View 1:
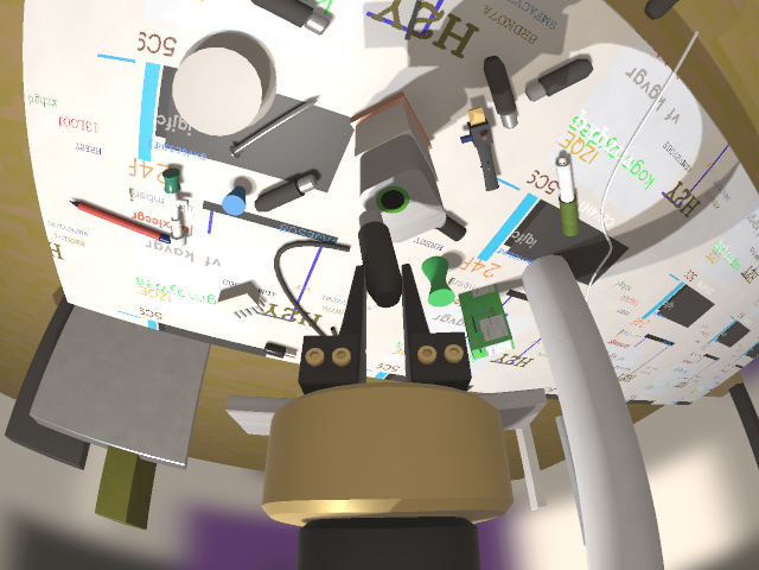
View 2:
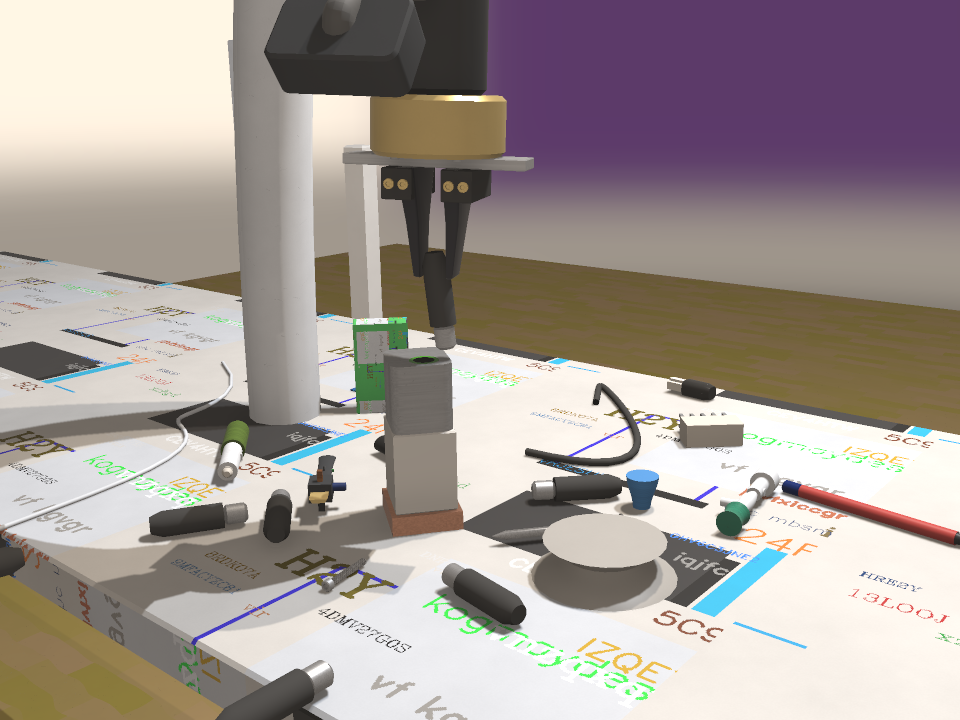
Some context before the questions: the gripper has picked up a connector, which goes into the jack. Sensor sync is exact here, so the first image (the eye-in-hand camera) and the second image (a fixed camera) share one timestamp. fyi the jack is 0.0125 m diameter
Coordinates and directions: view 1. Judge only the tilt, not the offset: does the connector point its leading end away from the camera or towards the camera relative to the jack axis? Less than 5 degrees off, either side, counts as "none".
none
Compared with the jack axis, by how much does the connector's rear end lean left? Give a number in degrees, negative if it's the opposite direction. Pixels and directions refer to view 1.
-6
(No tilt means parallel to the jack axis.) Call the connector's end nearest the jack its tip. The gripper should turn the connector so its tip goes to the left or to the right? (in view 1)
So the tip goes to the right.
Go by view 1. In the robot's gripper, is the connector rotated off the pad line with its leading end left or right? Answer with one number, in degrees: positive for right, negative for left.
-8
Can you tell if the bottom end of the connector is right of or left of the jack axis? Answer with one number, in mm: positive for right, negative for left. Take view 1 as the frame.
-12.2
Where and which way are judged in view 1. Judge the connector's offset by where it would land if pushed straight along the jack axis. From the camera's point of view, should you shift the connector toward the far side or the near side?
The near side
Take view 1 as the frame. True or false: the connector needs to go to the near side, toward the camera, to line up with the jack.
True
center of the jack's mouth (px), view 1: x=392, y=200
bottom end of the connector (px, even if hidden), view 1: x=370, y=216
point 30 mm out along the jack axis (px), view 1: x=397, y=238
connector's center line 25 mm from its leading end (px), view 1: x=377, y=249
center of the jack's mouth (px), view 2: x=423, y=359
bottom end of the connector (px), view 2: x=446, y=348
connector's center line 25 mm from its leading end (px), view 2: x=440, y=305
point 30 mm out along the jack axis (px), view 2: x=422, y=308
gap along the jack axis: 6.2 mm
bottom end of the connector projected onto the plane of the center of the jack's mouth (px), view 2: x=446, y=358
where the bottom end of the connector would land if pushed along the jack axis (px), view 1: x=369, y=209
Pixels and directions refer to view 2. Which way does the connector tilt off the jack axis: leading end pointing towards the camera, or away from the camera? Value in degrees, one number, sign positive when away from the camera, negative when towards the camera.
-1
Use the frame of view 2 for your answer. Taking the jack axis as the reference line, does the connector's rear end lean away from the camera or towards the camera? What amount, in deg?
1 degree away
